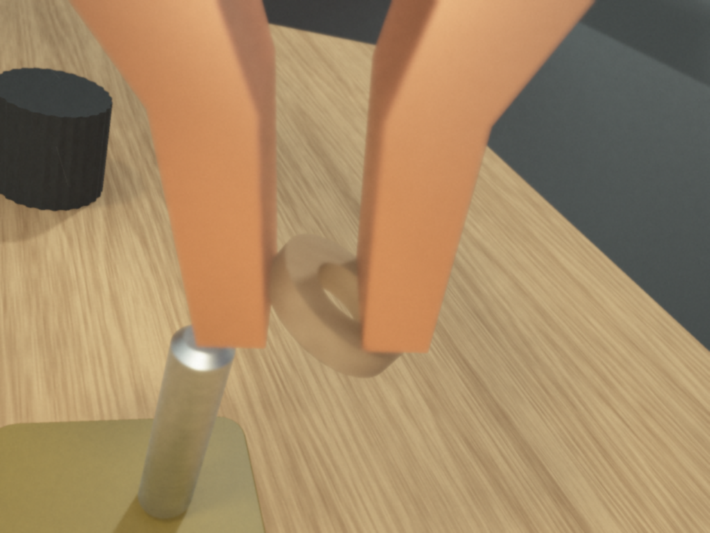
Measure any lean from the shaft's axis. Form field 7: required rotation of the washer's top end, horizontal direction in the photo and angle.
Left, 21°

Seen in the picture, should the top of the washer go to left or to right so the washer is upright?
left

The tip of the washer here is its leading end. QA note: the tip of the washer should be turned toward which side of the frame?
Right

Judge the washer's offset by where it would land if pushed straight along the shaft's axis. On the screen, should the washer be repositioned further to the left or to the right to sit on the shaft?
It should be repositioned further to the left.

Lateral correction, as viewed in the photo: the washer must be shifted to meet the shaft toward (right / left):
Left

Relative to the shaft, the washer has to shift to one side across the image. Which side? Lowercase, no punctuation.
left

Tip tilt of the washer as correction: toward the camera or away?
As correction, the tip should be tilted 4° away from the camera.

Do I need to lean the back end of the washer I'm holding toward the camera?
Yes.

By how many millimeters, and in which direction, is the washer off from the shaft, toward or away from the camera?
2.1 mm away from the camera
